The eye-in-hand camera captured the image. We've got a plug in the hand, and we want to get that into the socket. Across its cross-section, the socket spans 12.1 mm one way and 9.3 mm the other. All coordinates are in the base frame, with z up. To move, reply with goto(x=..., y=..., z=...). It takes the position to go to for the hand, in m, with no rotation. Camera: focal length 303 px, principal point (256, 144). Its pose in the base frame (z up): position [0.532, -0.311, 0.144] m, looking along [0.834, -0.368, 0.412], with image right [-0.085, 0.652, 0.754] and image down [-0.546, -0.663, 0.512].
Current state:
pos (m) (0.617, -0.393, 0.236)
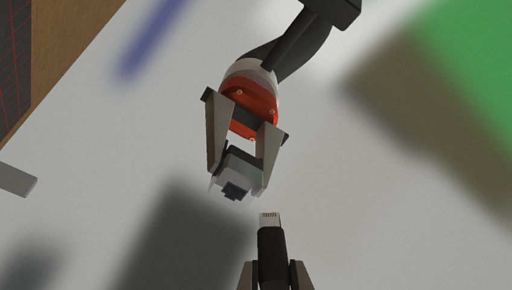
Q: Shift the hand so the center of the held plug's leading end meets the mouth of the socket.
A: goto(x=0.632, y=-0.400, z=0.217)
